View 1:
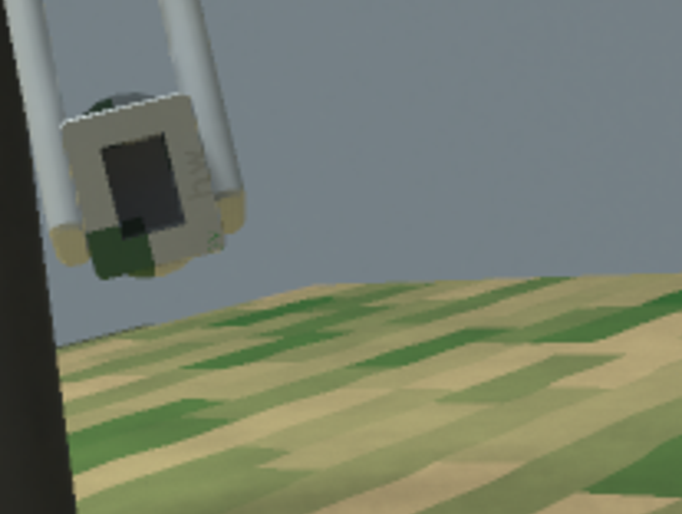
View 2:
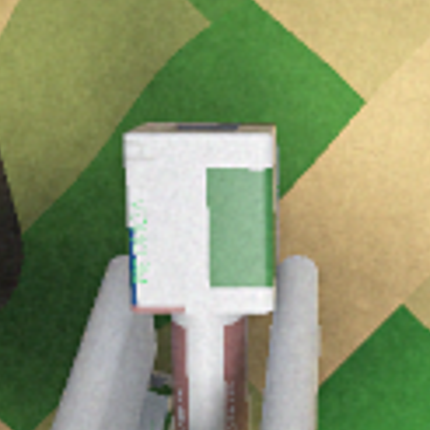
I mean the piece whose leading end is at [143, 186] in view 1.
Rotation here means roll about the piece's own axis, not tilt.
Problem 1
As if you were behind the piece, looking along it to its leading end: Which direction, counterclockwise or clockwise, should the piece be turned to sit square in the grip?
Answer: counterclockwise
